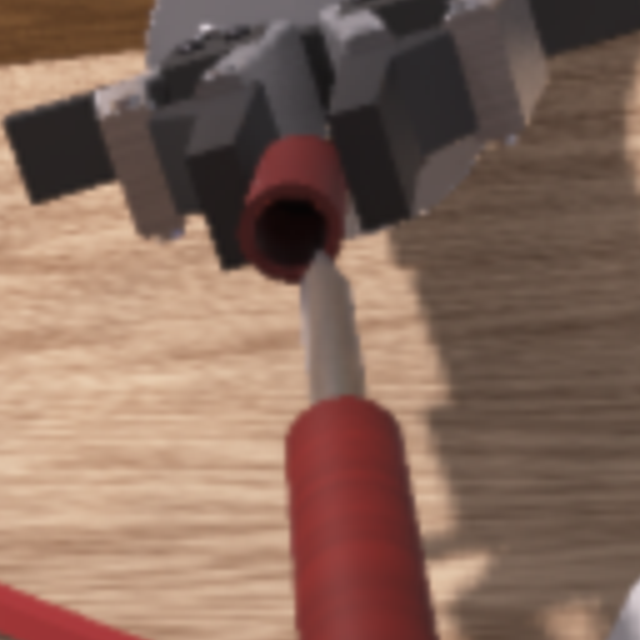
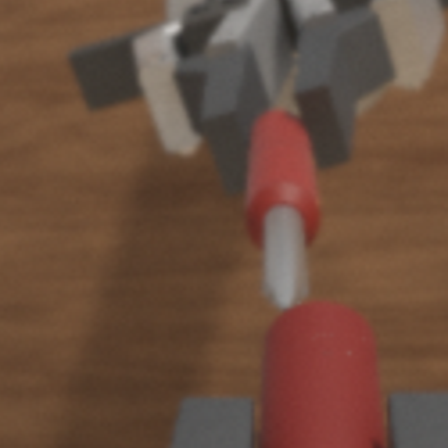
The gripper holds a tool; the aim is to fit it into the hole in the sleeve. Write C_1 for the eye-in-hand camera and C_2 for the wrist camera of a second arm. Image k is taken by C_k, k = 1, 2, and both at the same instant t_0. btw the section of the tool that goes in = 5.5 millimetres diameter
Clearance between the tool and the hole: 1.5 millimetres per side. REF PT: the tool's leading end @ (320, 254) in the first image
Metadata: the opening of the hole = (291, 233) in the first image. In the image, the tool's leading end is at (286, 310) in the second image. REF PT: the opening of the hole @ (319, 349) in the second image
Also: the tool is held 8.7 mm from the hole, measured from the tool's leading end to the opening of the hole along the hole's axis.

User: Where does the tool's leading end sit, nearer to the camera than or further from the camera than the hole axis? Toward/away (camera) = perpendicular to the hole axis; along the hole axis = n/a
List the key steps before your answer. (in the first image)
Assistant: The first image: tip at (320, 254), hole at (291, 233)
The second image: tip at (286, 310), hole at (319, 349)
Let g be the gap along the axis, d the offset away from the first image's camera, and s the offset to the right in the first image
s ≈ 3.6 mm
In the first image it looks 1.4 mm out along the axis: 0.27 g + 0.96 d - 0.03 s = 1.4
In the second image it looks 4.4 mm out along the axis: 0.59 g - 0.72 d - 0.37 s = 4.4
Solving: g = 8.7 mm, d = -0.9 mm
Answer: nearer
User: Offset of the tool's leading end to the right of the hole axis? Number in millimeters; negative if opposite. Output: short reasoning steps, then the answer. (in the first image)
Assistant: Tip at (320, 254), hole at (291, 233)
Gap along the axis ≈ 8.7 mm
Pushed straight in, it lands at (323, 232)
Its miss has a component of 31.9 px to the right
Scale that way ≈ 8.85 px/mm
Offset = 31.9 / 8.85 = 3.6 mm
Answer: +3.6
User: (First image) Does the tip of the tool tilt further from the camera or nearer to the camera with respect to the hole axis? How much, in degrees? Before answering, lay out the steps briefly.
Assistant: Tip at (320, 254)
50 mm back along its center line: (356, 547)
If it were straight, that would be at (294, 430)
The difference has a component of 112.2 px further from the camera
At about 11.47 px/mm, that's 112.2 / 11.47 = 9.8 mm
Its rear end leans asin(9.8 / 50) = 11° that way, so its tip points nearer to the camera
Answer: nearer, 11°
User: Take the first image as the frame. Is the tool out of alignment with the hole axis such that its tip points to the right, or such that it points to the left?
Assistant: left
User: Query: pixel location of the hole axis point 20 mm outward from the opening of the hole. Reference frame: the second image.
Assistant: (317, 249)
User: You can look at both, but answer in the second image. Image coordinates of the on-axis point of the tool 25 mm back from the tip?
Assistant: (283, 243)
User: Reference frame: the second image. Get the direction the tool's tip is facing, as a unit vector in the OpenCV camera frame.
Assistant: [0.04, 0.14, -0.99]
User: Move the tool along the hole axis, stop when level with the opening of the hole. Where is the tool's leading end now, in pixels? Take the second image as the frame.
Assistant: (285, 357)
